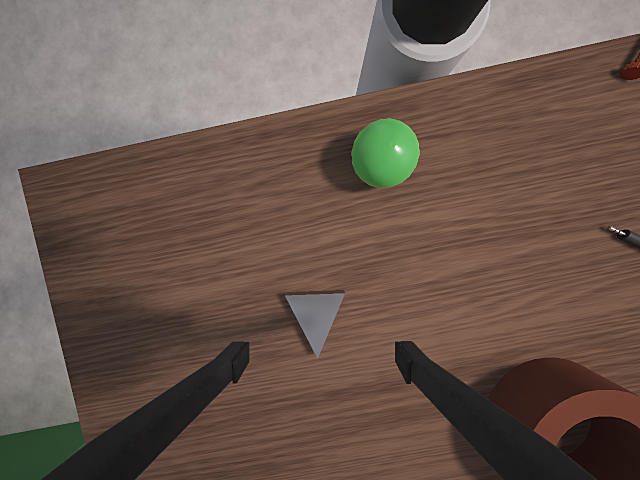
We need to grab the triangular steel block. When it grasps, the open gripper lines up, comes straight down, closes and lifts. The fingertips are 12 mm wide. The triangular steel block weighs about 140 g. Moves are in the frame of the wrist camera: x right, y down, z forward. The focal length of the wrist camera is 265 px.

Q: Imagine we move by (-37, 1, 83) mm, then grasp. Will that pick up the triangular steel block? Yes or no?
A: No

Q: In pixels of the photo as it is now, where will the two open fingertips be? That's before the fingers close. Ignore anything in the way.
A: (232, 313) and (326, 312)
